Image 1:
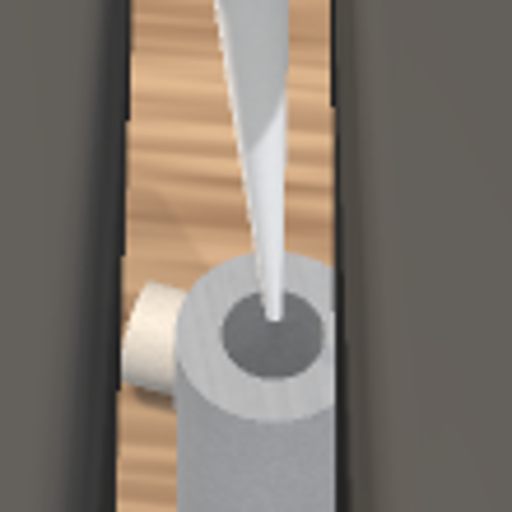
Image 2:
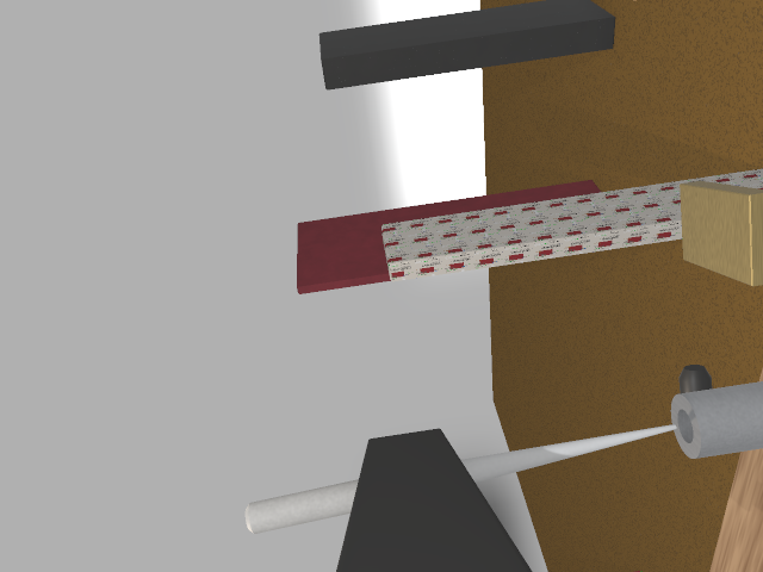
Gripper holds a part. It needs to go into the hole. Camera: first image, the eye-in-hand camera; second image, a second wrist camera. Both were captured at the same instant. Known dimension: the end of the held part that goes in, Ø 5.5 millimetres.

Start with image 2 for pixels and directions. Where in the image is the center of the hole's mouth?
(685, 426)

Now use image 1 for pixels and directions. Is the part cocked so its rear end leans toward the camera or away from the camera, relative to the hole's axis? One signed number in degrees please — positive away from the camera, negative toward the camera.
-2

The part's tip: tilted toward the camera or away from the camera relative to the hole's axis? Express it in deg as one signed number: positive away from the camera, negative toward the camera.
2

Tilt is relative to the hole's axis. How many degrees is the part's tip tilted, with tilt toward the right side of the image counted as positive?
3°

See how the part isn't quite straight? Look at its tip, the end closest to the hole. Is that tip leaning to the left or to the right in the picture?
Right

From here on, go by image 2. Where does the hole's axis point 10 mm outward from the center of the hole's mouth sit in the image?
(639, 433)

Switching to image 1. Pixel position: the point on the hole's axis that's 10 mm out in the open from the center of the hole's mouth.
(275, 253)

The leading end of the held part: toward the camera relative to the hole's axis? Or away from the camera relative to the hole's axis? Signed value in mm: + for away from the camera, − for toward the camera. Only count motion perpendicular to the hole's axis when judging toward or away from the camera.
0.3

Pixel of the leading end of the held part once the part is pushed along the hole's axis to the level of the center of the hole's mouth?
(273, 330)

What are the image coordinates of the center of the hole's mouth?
(273, 334)

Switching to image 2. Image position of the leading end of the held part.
(675, 426)

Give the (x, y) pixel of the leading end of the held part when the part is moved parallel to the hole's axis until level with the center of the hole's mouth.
(684, 425)

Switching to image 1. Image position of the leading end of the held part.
(273, 314)

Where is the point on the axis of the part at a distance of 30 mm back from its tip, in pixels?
(255, 61)

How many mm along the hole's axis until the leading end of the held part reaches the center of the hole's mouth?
2.0 mm

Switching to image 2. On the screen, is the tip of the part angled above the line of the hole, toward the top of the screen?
Yes

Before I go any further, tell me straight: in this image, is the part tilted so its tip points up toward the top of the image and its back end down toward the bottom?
Yes
